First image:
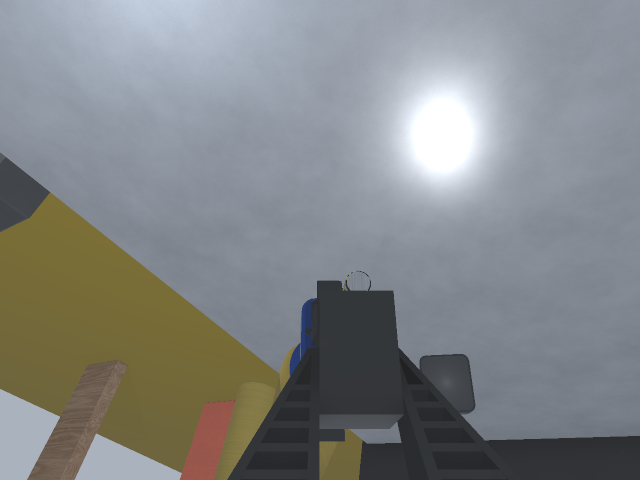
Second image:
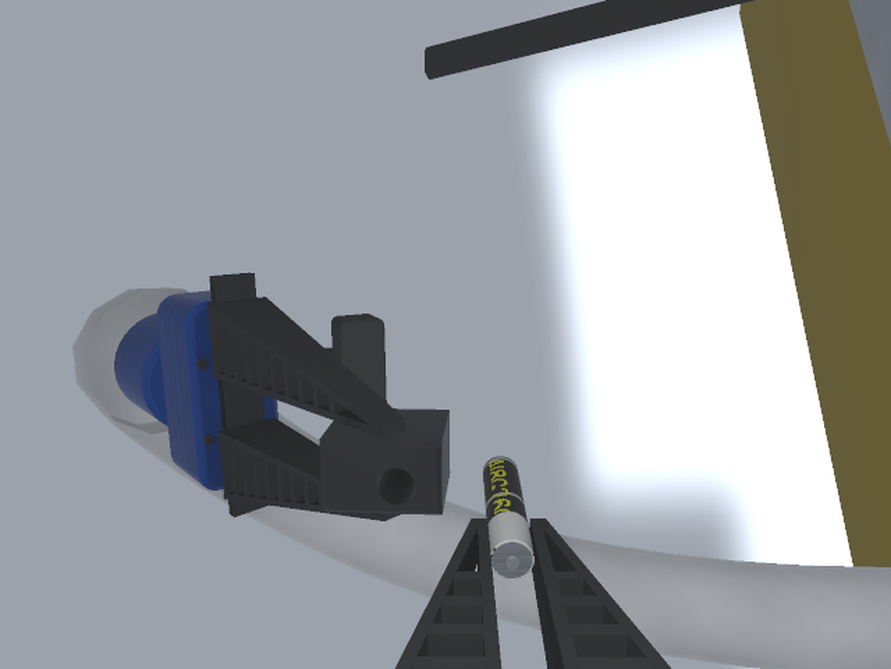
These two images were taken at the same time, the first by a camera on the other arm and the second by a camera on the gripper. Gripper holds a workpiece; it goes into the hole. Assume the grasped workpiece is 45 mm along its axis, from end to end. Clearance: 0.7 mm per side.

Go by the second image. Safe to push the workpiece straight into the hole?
No. Swing the workpiece's rear end 4.1° left and 2.6° to the near side, pivoting on its tip. Move the workpiece 30 mm left and 12 mm to the far side. Then guide it straight in.

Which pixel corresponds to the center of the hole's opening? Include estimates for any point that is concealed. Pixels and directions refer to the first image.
x=345, y=360

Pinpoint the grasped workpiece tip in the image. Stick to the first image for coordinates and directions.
x=358, y=282

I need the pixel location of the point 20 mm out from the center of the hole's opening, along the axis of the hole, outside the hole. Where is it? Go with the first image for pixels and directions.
x=343, y=373

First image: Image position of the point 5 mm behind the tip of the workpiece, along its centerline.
x=356, y=286

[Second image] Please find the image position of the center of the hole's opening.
x=396, y=486

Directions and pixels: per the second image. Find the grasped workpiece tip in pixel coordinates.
x=500, y=471

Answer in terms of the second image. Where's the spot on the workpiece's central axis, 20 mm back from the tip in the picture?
x=504, y=506

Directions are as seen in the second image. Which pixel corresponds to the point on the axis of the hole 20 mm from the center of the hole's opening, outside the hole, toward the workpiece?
x=384, y=518

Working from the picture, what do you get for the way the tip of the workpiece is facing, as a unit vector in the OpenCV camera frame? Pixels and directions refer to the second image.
[0.02, -0.26, 0.97]

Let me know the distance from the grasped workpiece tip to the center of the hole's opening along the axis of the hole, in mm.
1

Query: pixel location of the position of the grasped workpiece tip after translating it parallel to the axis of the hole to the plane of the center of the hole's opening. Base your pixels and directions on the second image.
x=500, y=470

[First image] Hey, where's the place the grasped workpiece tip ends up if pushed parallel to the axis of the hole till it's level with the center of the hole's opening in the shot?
x=358, y=281
